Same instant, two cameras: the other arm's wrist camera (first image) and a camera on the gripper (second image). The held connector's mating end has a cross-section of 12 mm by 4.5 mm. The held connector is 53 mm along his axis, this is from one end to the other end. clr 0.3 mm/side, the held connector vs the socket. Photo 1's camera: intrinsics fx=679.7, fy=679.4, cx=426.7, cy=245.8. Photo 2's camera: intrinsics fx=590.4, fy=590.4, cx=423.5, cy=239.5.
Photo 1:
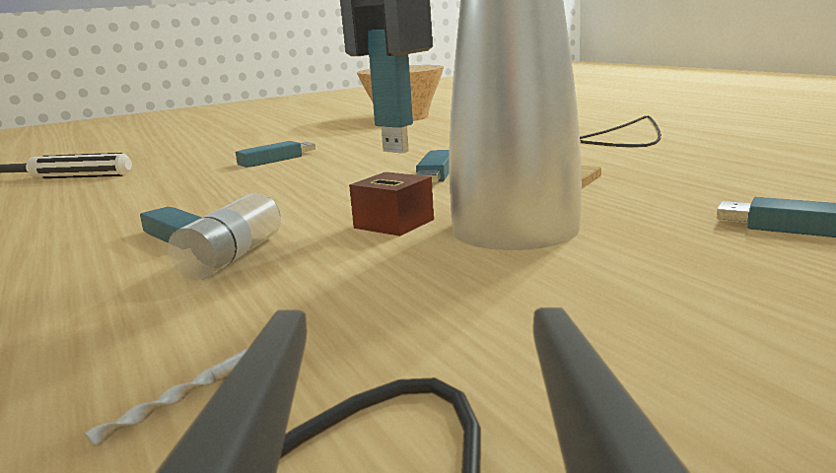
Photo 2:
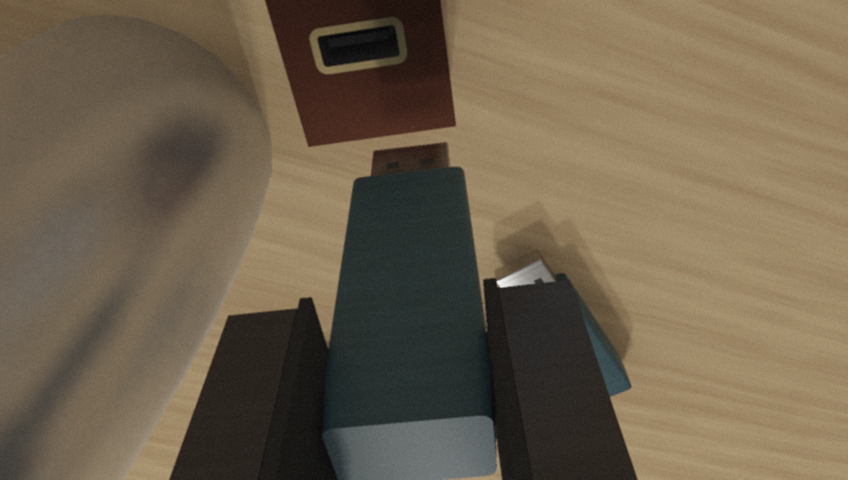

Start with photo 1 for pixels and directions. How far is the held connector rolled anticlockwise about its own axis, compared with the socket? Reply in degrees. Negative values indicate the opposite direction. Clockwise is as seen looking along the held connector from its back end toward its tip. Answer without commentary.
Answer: -1
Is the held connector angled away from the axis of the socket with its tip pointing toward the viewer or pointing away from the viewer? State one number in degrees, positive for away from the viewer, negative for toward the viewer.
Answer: 0
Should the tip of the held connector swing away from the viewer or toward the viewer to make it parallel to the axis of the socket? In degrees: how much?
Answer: 0°
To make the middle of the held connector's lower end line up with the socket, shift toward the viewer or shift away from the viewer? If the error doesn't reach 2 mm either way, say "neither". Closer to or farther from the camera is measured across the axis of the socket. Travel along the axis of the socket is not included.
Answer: toward
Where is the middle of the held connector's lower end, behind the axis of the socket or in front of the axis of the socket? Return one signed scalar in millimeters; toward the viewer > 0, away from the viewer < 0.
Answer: -16.0
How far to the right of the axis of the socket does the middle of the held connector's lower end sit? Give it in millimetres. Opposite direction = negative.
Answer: 5.1
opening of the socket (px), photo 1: (386, 182)
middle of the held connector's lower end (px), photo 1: (395, 151)
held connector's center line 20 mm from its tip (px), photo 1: (392, 107)
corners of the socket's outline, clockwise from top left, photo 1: (372, 182), (379, 179), (401, 182), (394, 185)
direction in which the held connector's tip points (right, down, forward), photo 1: [0.06, 0.94, 0.33]
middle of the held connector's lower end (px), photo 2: (412, 157)
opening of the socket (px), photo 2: (358, 46)
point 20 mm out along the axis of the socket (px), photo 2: (348, 97)
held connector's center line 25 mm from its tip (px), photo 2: (412, 255)
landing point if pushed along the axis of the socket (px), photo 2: (412, 129)
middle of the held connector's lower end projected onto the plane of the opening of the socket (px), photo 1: (397, 173)
